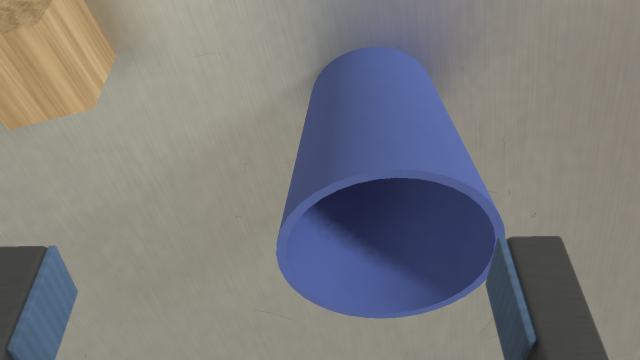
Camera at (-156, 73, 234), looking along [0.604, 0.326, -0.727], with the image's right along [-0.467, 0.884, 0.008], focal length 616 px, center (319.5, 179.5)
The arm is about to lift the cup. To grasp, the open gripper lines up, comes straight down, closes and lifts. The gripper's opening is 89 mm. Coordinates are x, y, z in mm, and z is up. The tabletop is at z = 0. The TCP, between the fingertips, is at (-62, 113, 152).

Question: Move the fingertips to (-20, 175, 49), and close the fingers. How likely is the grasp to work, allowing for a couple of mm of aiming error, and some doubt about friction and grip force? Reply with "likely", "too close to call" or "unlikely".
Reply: likely
